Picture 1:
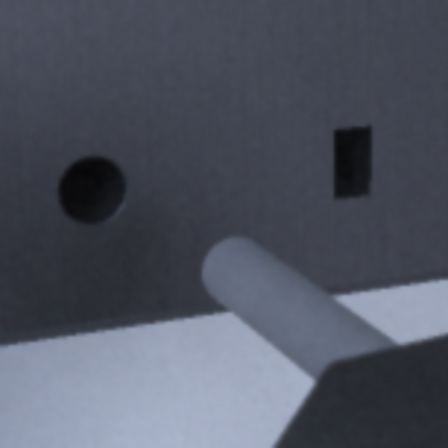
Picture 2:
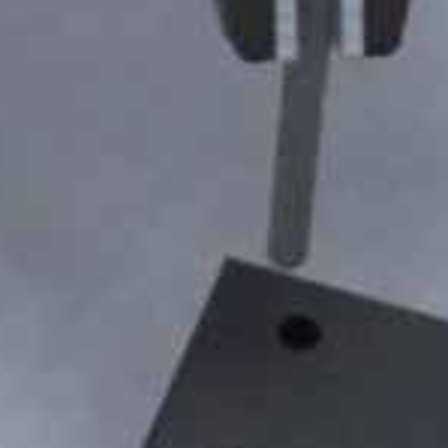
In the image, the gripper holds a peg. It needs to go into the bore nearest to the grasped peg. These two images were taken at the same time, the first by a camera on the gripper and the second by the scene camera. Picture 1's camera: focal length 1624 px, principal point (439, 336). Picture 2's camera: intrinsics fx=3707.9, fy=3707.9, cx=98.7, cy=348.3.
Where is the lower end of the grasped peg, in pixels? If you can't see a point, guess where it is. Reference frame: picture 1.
(234, 270)
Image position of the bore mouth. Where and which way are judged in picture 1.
(93, 191)
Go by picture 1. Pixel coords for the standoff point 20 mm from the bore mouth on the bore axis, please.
(198, 276)
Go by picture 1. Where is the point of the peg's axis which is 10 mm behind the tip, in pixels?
(301, 321)
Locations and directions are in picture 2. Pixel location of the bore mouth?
(298, 332)
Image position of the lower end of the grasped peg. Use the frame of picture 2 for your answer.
(287, 253)
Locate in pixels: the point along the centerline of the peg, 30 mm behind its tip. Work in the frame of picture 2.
(307, 48)
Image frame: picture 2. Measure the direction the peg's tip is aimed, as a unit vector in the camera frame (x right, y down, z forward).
[-0.02, 0.62, 0.78]
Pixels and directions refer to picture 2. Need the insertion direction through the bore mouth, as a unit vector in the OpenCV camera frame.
[-0.02, 0.62, 0.78]
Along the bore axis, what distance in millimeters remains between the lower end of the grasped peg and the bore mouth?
16.3 mm
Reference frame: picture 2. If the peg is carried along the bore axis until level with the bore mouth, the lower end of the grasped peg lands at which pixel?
(277, 355)
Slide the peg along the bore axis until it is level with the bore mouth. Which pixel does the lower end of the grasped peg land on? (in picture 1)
(146, 202)
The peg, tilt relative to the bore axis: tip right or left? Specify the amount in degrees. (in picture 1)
0 degrees
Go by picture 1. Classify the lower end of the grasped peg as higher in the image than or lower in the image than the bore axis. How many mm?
Lower, 1.3 mm
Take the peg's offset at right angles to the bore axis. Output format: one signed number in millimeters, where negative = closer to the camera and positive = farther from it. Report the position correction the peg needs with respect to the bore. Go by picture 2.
3.3
